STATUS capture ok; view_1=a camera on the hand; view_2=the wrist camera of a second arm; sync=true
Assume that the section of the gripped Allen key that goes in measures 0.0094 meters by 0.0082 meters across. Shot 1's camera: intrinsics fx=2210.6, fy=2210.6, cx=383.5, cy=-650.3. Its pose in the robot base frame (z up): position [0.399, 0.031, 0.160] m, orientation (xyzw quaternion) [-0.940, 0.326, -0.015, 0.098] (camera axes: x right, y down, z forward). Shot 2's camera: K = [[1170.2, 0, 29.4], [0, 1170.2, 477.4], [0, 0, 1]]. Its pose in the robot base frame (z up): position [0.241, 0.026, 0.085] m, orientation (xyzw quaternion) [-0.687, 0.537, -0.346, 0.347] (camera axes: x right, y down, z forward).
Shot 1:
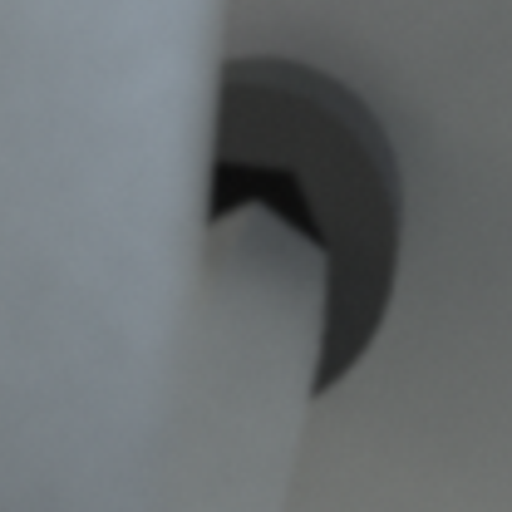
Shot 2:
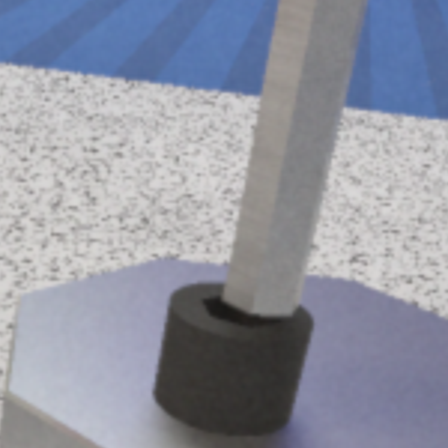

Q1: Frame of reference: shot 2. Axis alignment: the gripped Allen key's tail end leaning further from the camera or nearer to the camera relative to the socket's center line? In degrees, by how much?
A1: further, 1 degree

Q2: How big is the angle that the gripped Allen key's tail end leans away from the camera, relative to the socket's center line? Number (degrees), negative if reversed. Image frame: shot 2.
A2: 1

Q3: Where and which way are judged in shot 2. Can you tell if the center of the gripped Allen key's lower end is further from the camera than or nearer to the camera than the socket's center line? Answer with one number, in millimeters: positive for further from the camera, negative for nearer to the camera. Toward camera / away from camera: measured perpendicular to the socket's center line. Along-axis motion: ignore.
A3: -0.6

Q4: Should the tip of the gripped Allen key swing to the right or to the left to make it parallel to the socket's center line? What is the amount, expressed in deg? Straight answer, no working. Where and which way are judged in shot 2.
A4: left, 1 degree

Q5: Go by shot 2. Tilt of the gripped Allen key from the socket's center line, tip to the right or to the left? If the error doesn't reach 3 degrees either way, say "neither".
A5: neither

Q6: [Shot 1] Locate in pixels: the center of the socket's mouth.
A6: (239, 248)

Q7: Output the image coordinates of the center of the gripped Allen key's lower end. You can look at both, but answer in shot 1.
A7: (248, 293)

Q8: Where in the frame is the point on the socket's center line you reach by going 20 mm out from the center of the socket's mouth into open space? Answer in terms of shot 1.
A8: (196, 338)

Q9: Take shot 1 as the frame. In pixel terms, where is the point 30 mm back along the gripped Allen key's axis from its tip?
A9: (185, 442)

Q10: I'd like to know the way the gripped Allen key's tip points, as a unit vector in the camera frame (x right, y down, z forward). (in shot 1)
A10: [0.03, 0.21, 0.98]

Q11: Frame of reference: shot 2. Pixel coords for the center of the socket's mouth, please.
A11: (241, 310)

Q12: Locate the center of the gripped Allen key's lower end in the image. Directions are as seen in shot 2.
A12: (260, 305)

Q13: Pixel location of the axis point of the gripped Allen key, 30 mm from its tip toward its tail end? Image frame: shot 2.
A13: (316, 38)

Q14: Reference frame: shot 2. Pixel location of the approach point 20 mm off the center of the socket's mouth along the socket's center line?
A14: (277, 142)

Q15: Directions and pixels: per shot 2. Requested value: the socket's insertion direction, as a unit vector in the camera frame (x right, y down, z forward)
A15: [-0.10, 0.85, 0.52]

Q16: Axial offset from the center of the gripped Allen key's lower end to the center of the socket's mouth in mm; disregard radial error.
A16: 1.3 mm

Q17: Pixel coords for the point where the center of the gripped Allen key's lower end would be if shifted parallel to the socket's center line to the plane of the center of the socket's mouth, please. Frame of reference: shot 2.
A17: (258, 315)

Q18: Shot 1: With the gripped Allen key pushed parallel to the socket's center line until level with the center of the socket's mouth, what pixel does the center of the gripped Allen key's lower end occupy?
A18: (250, 288)
